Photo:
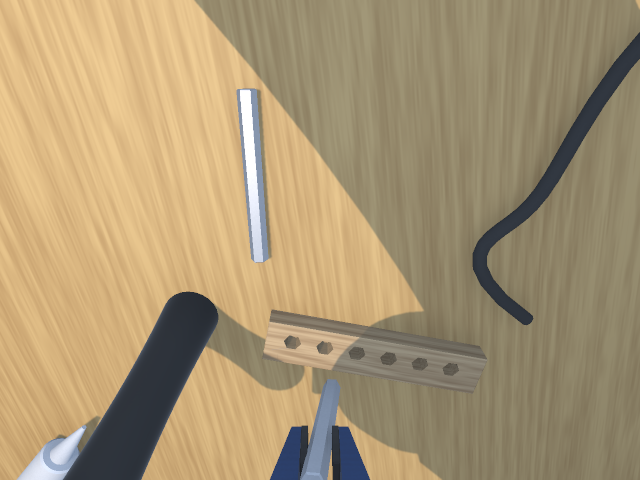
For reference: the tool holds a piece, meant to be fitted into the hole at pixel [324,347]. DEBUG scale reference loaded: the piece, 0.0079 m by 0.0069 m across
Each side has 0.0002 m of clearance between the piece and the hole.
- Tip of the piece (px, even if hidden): (331, 386)
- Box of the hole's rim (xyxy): [316, 341, 333, 354]
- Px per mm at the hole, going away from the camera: 1.7
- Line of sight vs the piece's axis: 22 degrees
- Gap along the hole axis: 12.0 mm
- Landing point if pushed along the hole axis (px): (331, 369)

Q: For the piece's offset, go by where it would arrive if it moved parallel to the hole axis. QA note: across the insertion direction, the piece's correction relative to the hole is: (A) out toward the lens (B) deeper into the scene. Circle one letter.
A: A

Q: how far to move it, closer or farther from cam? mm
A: closer, 12.5 mm

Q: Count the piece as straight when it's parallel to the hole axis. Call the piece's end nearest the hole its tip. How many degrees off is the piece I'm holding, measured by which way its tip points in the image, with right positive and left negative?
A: 5°

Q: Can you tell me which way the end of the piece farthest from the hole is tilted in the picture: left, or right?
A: Left

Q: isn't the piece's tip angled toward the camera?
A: no

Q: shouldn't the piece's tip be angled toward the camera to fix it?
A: yes
